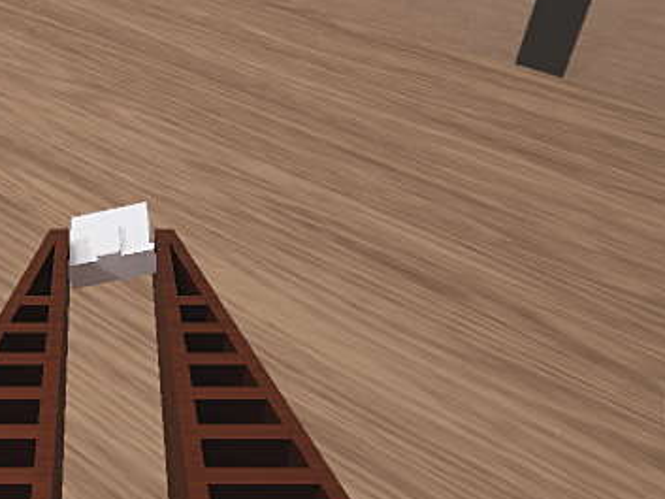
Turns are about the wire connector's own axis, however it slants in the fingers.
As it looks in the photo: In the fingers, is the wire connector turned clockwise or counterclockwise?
counterclockwise
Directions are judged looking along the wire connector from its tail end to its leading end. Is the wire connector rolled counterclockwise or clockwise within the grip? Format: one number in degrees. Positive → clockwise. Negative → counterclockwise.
-14.0
